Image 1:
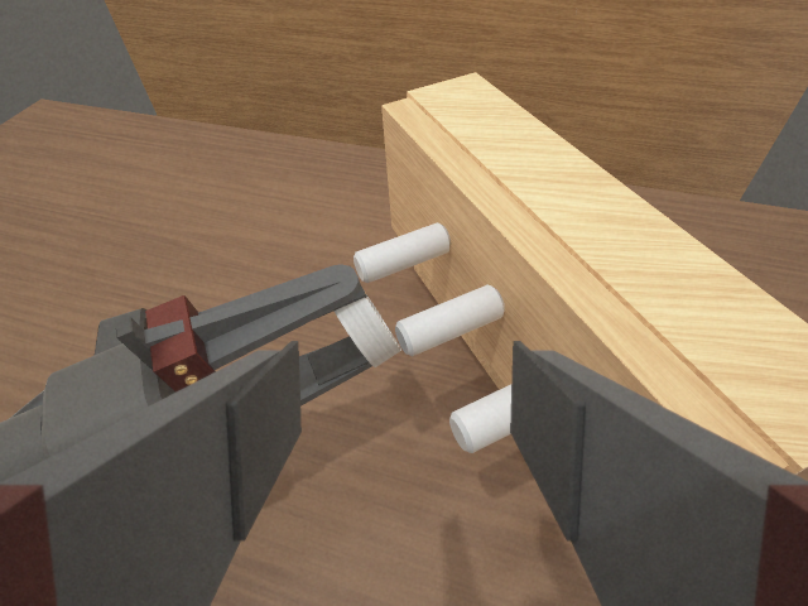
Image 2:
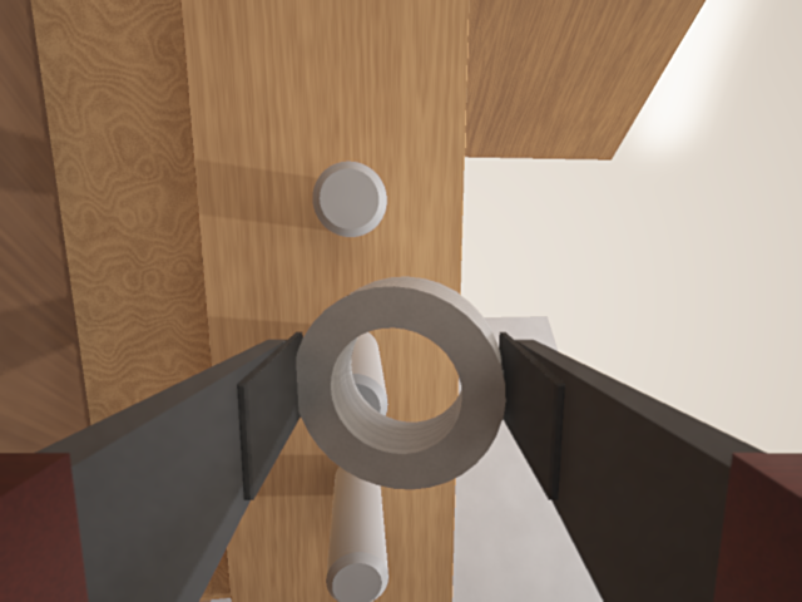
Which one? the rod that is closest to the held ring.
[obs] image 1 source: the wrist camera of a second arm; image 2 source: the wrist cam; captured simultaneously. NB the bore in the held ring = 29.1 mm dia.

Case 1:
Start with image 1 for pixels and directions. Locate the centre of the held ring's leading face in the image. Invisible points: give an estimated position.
(375, 309)

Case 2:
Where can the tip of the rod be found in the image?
(401, 340)

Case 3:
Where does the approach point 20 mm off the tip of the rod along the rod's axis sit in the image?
(363, 356)

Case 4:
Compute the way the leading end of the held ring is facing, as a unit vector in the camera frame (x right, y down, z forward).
[0.84, -0.54, 0.03]

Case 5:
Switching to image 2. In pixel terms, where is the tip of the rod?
(353, 409)

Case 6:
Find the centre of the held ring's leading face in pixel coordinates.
(406, 368)

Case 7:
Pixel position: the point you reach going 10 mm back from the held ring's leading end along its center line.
(398, 384)

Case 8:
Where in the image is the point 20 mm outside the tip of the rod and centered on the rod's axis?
(353, 447)

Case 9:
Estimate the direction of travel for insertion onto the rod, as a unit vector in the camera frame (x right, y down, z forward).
[-0.10, -0.18, 0.98]

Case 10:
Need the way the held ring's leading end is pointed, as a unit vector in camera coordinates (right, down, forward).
[0.19, -0.19, 0.96]

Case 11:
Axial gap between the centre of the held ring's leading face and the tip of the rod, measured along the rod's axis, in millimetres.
6.9 mm

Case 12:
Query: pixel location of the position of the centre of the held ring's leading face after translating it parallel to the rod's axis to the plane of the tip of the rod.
(403, 360)

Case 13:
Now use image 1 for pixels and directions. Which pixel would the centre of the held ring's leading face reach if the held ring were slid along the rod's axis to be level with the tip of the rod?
(388, 304)

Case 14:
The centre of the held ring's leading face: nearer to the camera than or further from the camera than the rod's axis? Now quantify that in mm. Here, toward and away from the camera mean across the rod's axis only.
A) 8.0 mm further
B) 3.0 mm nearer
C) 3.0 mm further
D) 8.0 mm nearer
B

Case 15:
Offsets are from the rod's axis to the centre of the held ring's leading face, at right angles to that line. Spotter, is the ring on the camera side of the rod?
Yes

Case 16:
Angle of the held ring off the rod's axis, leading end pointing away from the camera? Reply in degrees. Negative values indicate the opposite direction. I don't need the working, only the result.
-13

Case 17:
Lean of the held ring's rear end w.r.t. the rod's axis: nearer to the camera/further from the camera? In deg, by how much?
further, 13°

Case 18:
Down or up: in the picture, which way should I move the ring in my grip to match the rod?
down

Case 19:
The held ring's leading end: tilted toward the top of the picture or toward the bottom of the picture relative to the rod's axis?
up

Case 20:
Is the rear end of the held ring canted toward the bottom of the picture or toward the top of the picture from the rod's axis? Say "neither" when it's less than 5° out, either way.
down
